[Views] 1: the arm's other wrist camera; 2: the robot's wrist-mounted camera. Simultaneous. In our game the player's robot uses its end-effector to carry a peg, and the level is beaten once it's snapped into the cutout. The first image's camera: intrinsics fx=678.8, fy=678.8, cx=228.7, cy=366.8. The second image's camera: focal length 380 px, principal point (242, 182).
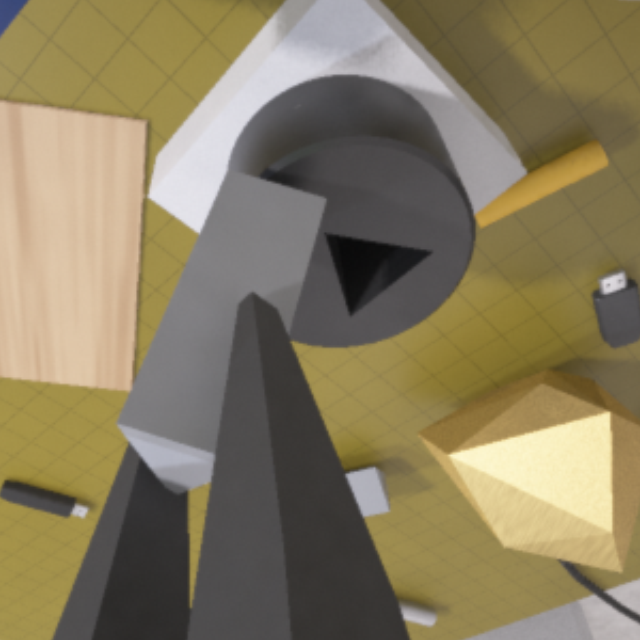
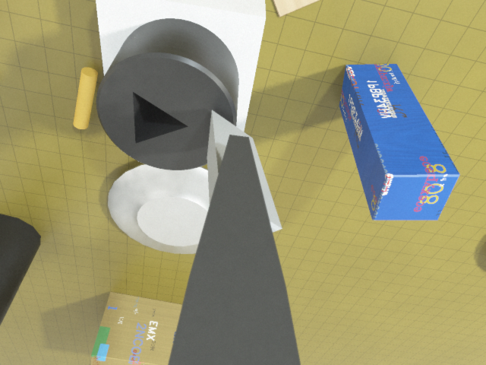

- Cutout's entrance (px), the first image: (369, 268)
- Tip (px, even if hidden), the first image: (272, 203)
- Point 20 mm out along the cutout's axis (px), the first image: (380, 323)
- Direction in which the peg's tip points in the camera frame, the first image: [0.26, -0.77, 0.59]
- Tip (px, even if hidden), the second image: (223, 134)
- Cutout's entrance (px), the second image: (152, 121)
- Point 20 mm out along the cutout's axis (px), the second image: (142, 151)
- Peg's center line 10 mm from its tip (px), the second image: (225, 144)
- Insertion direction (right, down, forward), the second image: [0.02, -0.69, 0.72]
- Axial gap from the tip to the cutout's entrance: 3.5 mm
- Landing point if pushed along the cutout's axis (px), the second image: (224, 129)
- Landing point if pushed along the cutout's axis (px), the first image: (271, 195)
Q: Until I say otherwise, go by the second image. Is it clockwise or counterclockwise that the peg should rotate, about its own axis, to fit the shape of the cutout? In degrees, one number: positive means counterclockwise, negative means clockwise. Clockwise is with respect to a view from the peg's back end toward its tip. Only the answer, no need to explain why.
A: 0
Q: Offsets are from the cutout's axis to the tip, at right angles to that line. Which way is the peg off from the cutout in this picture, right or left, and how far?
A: Right, 30.3 mm
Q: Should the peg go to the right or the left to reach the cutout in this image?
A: The left
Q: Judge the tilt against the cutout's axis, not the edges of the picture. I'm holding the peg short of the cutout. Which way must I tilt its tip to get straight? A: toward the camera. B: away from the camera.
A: A
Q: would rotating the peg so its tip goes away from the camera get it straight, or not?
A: no
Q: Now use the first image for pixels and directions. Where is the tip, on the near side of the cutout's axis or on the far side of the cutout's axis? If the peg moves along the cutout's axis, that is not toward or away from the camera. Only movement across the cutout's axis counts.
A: Near side
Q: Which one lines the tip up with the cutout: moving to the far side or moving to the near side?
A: Far side
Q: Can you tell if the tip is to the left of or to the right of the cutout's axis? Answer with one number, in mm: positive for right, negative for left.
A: -19.4
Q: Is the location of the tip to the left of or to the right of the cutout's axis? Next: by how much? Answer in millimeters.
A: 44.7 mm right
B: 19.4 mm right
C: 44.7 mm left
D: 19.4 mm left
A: D
